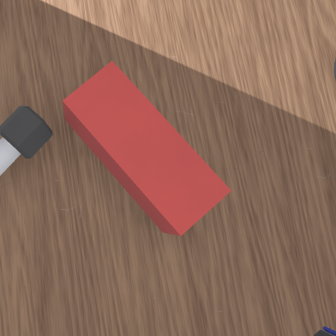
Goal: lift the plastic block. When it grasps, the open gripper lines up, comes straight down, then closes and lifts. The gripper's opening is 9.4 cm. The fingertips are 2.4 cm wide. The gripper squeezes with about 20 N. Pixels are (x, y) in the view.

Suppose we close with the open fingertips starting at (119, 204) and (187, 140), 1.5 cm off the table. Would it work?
Yes
